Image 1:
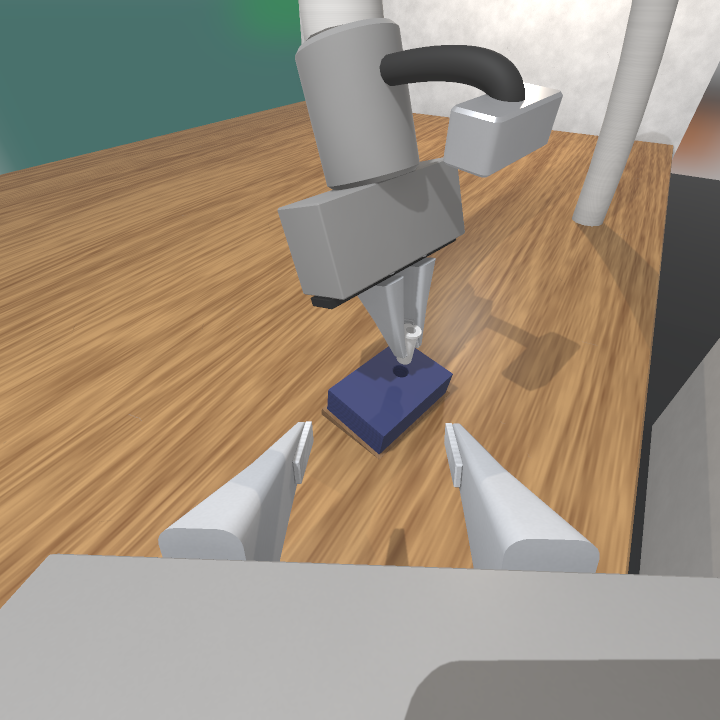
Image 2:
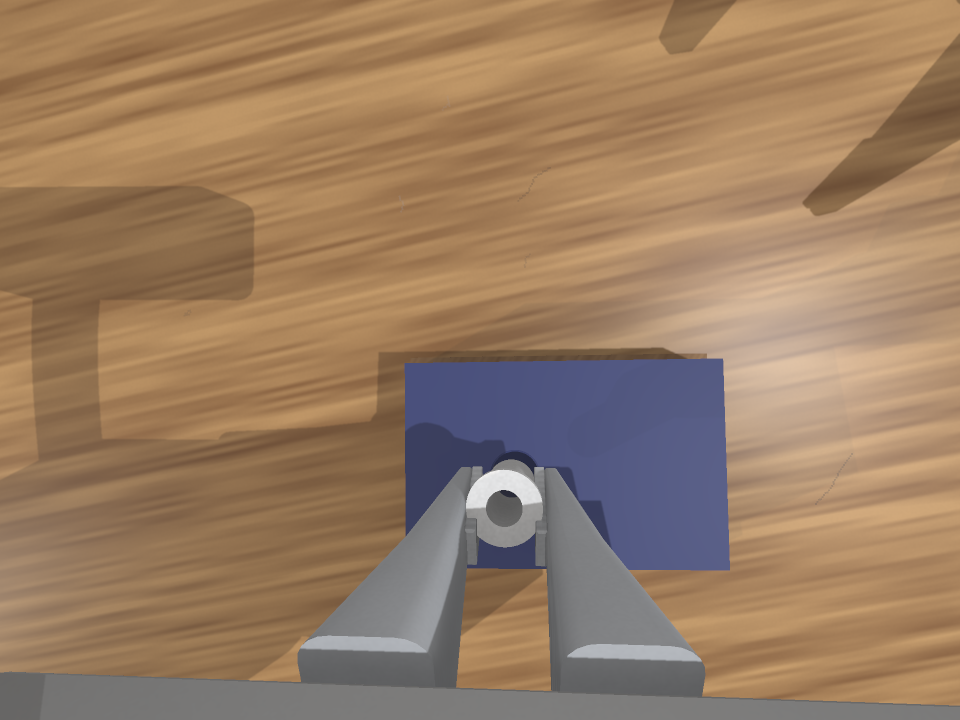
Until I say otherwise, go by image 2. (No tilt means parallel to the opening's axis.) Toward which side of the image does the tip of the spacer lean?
Right
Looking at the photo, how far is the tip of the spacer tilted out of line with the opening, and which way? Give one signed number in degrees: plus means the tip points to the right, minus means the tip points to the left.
2°
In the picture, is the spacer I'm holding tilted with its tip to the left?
No
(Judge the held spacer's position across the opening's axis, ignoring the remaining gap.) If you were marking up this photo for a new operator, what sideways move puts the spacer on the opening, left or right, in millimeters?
Right, 0.7 mm
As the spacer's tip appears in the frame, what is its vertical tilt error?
Tip tilted up
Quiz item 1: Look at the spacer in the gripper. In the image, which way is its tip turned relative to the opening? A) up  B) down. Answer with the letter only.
A
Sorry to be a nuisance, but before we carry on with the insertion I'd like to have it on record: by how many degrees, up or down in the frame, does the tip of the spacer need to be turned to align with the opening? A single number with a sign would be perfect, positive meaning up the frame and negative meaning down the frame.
-2°
